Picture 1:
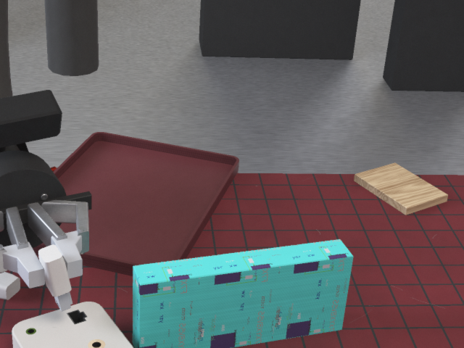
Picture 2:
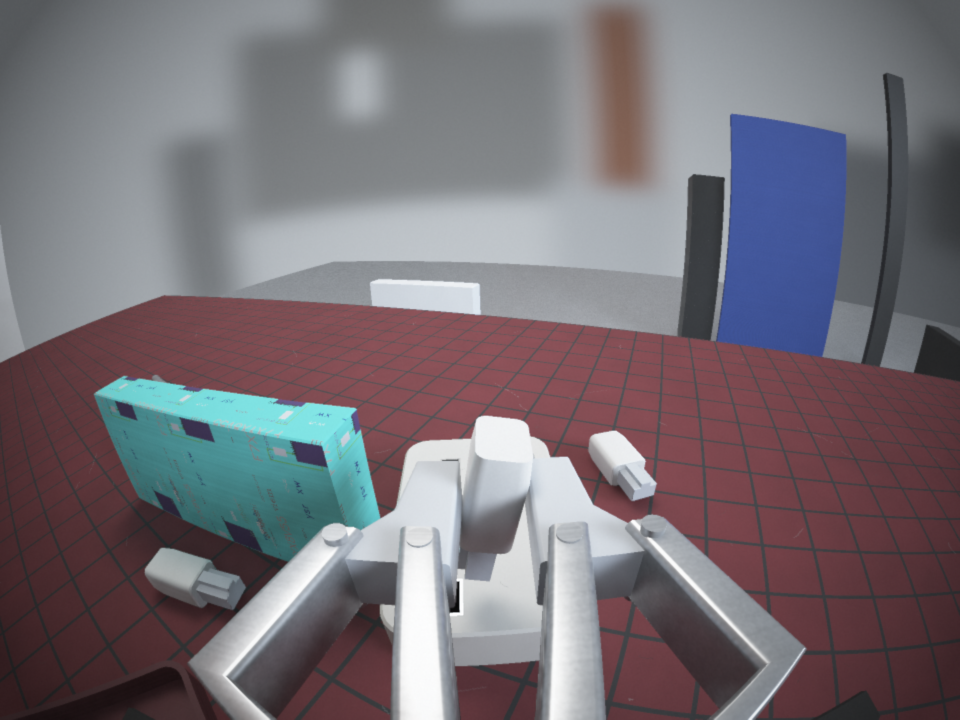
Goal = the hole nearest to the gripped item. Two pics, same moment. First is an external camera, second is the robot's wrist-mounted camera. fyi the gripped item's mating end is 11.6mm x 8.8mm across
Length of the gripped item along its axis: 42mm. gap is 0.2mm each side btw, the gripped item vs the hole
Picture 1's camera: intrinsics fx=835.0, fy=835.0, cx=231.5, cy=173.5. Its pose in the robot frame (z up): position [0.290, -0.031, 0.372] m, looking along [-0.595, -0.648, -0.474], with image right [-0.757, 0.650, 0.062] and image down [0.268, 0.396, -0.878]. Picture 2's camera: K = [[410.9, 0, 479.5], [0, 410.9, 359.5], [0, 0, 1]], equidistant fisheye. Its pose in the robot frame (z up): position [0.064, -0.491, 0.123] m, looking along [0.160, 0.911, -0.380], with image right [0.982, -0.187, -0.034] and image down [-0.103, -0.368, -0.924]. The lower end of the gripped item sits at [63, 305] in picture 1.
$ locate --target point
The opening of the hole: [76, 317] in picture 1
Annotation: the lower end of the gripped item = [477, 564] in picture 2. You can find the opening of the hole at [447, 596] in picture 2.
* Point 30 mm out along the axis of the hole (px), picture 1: [75, 279]
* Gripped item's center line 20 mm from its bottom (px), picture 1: [57, 281]
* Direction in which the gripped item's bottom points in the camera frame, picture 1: [0.09, 0.84, 0.53]
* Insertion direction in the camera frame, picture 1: [-0.06, 0.88, 0.47]
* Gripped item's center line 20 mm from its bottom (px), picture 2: [488, 513]
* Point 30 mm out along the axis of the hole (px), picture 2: [437, 527]
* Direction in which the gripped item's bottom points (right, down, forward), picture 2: [-0.13, 0.91, 0.39]
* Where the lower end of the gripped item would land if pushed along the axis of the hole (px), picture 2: [479, 592]
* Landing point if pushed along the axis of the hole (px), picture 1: [64, 322]
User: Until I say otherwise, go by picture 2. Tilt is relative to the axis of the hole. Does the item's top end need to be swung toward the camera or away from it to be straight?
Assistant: The top end needs to be swung away from the camera.
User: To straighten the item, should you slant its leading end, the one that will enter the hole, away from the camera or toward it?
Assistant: toward
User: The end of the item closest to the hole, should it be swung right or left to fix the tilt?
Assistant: It should be swung right.
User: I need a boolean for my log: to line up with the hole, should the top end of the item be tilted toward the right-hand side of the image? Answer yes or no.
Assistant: no
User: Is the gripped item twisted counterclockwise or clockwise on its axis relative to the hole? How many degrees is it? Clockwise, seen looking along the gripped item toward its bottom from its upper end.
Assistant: 3° clockwise
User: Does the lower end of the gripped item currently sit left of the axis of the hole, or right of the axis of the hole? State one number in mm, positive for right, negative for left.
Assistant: 9.1
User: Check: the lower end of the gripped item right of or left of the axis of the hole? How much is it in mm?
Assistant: 9.1 mm right
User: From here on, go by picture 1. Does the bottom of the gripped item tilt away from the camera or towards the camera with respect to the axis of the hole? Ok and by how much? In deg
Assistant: 2° away
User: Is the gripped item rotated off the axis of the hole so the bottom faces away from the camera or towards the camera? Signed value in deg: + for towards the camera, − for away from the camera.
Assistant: -2
